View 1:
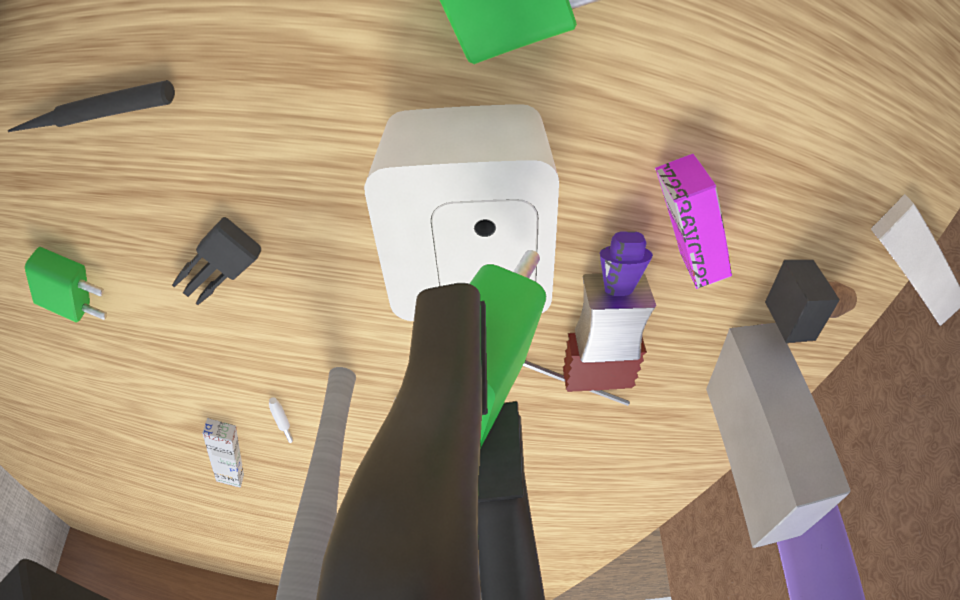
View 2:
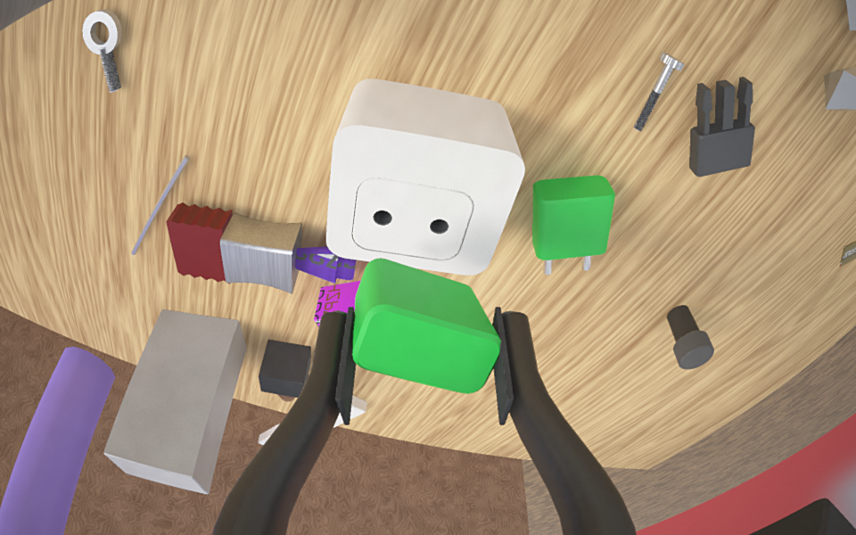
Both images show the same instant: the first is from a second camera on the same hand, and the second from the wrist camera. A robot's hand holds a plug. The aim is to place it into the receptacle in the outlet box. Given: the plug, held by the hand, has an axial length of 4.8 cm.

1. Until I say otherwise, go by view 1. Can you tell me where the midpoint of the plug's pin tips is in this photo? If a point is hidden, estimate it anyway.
(525, 281)
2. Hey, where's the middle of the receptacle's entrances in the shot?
(486, 254)
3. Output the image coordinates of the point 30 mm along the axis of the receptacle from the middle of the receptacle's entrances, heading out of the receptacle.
(488, 329)
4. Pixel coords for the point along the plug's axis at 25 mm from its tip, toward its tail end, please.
(488, 344)
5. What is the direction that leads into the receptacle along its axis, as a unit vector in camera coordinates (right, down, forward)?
[0.00, -0.69, 0.72]
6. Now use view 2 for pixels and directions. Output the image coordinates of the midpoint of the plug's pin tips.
(410, 277)
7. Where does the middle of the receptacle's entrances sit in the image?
(411, 222)
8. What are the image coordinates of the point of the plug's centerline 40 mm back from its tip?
(425, 338)
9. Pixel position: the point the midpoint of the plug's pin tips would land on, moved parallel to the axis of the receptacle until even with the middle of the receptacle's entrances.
(411, 246)
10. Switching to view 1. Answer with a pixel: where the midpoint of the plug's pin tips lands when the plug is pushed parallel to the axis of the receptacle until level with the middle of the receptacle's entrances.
(521, 247)
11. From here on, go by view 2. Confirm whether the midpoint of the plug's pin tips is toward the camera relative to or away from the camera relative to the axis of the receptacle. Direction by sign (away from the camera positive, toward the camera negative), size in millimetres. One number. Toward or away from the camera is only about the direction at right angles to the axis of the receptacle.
10.6
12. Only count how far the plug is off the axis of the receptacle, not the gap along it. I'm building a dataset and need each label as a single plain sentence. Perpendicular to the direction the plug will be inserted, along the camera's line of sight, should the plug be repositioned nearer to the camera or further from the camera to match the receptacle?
It should be repositioned nearer to the camera.
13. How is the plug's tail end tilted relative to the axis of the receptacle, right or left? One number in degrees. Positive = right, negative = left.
6
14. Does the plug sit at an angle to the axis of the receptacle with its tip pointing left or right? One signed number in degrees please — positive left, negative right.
6
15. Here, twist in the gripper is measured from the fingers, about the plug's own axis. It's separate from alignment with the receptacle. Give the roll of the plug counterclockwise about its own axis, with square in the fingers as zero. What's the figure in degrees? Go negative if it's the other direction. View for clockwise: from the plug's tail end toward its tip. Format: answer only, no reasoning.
-21
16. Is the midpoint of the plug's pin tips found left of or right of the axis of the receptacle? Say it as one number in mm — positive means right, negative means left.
0.5
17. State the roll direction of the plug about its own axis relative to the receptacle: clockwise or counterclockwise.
clockwise
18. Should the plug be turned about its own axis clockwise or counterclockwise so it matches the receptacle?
counterclockwise
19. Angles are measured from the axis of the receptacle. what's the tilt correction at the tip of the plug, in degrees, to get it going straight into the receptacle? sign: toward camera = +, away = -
+24°
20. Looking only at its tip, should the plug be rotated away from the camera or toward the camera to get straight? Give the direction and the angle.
Toward the camera, 24°
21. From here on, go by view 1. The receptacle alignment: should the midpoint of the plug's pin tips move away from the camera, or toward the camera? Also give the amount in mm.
away, 1.6 mm
